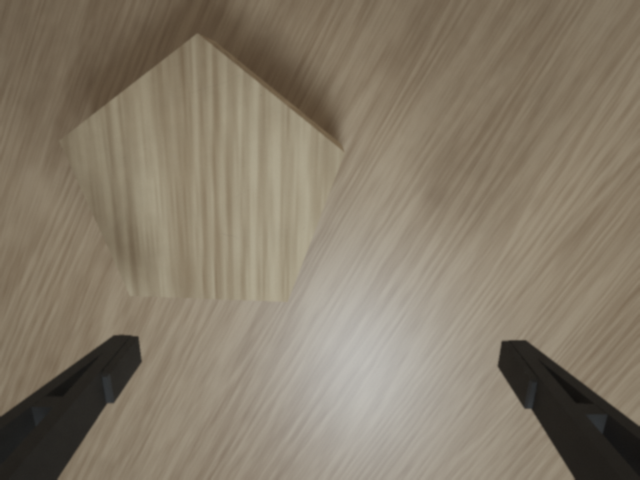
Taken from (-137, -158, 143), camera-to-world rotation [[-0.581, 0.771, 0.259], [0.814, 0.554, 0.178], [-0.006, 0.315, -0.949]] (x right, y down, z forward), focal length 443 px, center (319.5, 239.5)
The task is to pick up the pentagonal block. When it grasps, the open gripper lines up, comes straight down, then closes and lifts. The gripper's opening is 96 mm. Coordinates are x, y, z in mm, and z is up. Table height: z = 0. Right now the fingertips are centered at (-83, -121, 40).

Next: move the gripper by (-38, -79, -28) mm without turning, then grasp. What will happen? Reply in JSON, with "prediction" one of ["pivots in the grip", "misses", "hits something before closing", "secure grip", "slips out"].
{"prediction": "slips out"}

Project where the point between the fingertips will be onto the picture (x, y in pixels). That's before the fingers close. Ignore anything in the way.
(167, 51)

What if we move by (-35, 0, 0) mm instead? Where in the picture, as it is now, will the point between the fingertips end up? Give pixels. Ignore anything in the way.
(402, 251)

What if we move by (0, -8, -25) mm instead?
(299, 294)
